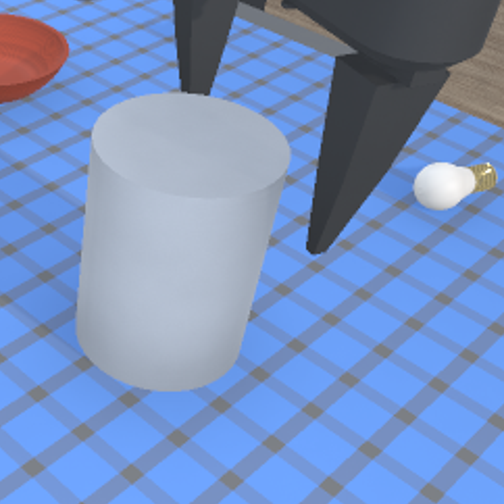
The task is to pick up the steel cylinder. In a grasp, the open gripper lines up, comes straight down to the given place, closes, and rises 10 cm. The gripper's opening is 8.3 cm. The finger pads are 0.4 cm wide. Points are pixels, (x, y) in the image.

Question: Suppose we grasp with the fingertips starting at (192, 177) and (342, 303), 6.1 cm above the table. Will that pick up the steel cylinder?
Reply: No.
